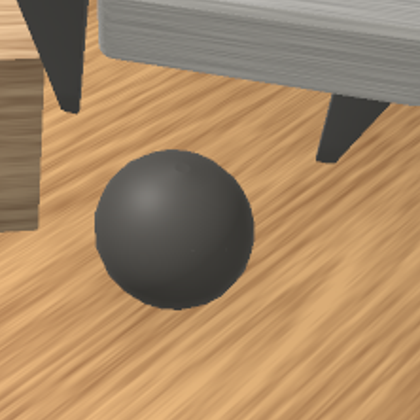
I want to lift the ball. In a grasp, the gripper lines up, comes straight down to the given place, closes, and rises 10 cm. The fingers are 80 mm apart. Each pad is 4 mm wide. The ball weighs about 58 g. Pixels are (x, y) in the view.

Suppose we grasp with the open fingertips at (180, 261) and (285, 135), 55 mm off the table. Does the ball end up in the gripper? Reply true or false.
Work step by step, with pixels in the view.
Way in: clear.
Between the pads: nothing. They close 5 mm short of it.
Answer: false
